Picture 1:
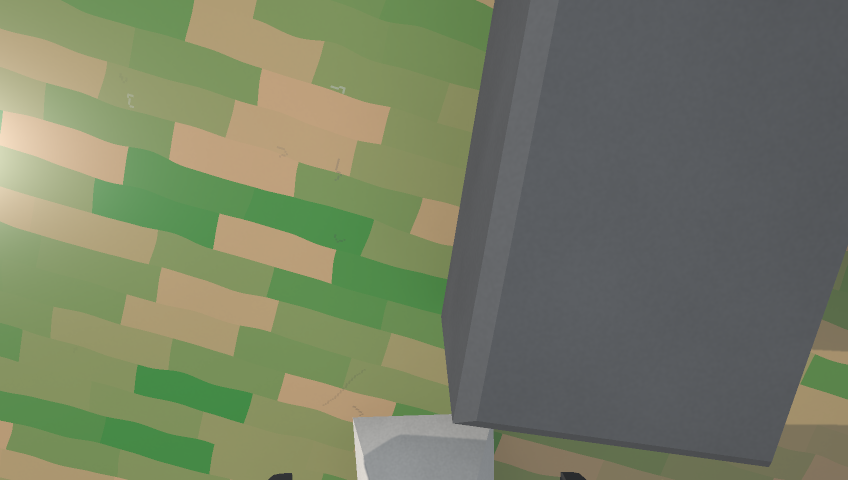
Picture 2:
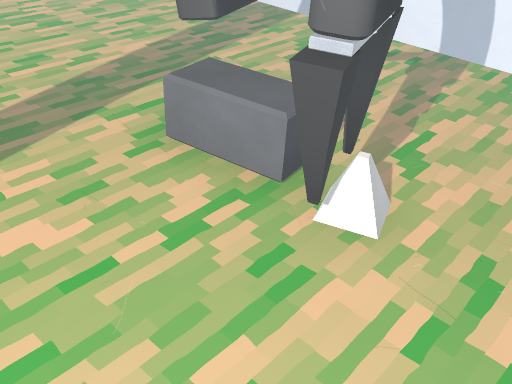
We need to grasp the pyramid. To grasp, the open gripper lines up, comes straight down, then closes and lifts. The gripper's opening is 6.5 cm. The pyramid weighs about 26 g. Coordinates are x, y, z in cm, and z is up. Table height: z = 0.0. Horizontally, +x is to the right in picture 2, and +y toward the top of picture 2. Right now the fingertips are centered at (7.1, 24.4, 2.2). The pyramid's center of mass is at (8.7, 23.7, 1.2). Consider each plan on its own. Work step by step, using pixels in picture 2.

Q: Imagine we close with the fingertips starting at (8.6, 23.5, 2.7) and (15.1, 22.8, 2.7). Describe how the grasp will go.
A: Open fingertips: (359, 178) and (467, 189)
Their height above the table: 2.7 cm
Way in: a finger hits the pyramid at (363, 157).
Answer: A finger hits the pyramid on the way in.

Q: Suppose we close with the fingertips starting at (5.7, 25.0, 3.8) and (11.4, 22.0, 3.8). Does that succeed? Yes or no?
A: Open fingertips: (310, 147) and (414, 178)
Their height above the table: 3.8 cm
Way in: clear.
The fingers overlap it by 0.4 cm from their tips.
Width at the pads: 0.9 cm
Once gripped, the pads press on it about 25° from head-on.
Weight: about 26 g
Center of mass: (355, 195), 0.2 cm horizontally from the middle of where it's gripped
The pads can hold that.
Answer: Yes
